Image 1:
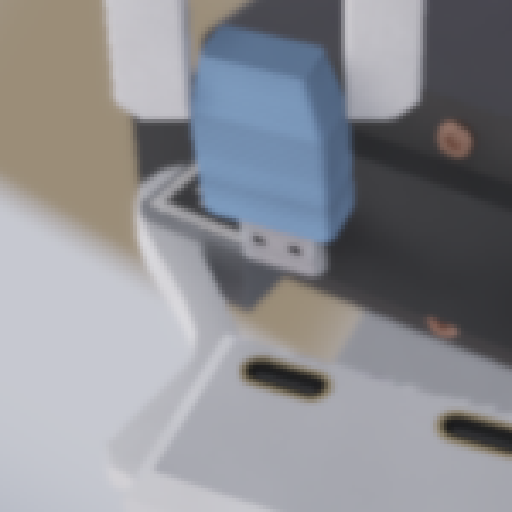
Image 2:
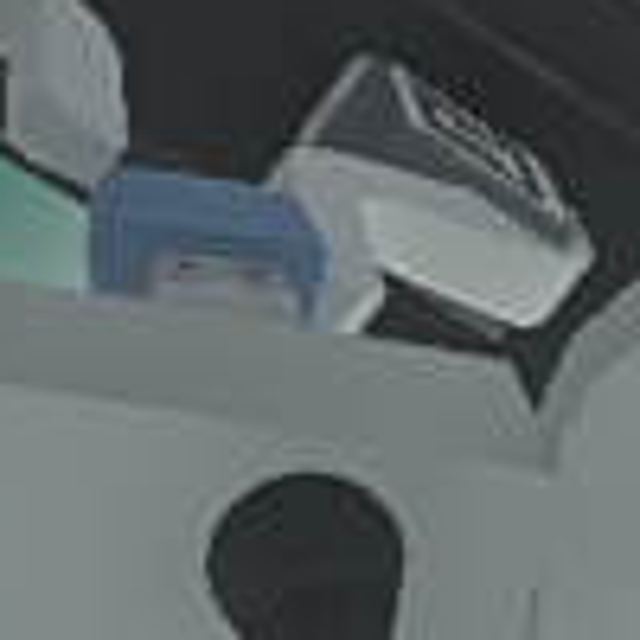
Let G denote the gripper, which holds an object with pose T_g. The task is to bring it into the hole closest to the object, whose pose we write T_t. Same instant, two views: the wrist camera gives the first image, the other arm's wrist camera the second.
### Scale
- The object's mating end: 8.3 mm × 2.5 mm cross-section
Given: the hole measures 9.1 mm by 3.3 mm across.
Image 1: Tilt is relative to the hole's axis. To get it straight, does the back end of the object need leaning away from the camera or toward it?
Away from the camera
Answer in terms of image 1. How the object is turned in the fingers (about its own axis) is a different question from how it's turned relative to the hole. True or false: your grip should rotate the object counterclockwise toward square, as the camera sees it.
True
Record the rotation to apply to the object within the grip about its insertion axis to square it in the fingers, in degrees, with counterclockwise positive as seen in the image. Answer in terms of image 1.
+24°
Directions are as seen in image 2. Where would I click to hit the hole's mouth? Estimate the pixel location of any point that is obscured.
[272, 421]
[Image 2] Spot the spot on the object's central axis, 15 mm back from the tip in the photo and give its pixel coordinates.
[200, 245]
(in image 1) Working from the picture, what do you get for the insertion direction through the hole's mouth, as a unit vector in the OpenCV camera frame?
[0.02, 0.79, 0.61]
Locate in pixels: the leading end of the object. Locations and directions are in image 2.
[221, 307]
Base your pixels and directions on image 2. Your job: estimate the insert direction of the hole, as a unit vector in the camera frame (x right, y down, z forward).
[0.04, 0.51, -0.86]
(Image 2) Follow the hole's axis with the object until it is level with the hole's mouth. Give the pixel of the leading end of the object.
[247, 429]
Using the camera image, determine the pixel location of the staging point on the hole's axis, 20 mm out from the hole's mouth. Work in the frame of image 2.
[240, 287]
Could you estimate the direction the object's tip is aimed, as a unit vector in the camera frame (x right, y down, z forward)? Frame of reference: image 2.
[0.05, 0.44, -0.90]
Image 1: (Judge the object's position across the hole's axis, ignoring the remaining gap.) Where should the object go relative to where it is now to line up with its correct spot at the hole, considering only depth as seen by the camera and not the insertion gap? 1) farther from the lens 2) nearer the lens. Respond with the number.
1
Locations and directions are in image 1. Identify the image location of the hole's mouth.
[285, 378]
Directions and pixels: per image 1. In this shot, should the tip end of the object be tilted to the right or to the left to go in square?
It should be tilted to the left.
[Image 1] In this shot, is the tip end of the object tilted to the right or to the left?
It's tilted to the right.
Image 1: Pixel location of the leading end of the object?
[285, 259]
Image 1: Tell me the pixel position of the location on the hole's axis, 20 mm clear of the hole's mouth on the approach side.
[276, 235]
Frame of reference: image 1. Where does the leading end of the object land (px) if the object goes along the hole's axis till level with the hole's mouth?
[292, 385]
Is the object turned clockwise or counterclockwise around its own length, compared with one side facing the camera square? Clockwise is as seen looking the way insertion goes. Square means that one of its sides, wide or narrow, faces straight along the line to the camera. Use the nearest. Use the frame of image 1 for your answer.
clockwise
